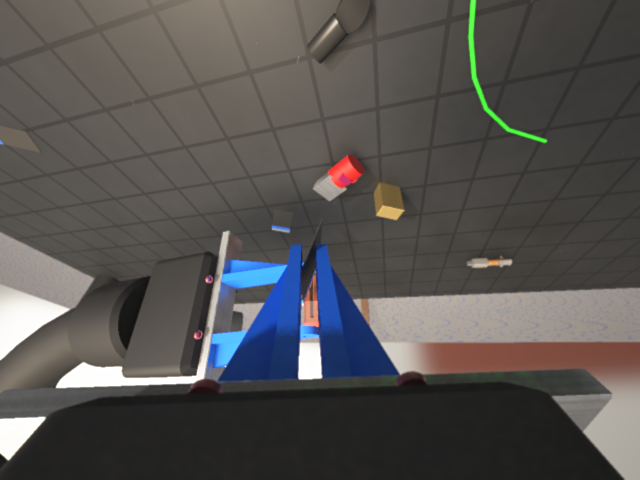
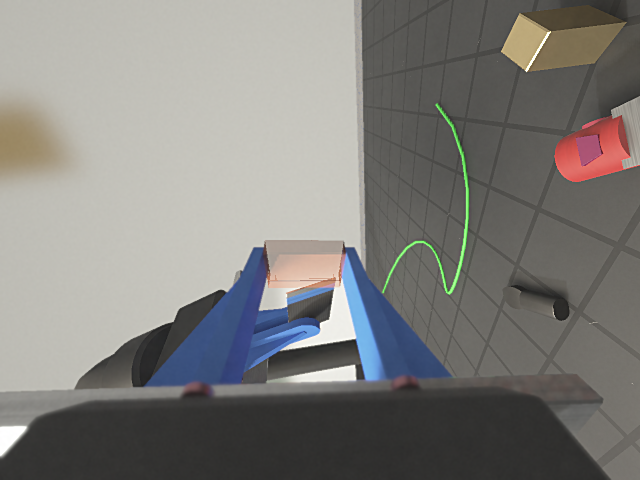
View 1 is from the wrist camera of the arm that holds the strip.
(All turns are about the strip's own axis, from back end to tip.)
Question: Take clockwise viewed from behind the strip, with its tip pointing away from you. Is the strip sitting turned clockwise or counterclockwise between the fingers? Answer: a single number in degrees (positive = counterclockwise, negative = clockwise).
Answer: -20
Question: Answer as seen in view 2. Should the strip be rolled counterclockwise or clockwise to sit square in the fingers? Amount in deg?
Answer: clockwise, 20 degrees
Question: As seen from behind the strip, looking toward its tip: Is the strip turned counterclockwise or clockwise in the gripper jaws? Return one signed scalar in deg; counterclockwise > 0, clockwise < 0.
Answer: -20
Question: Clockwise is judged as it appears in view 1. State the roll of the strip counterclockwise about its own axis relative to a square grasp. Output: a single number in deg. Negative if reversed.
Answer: -20
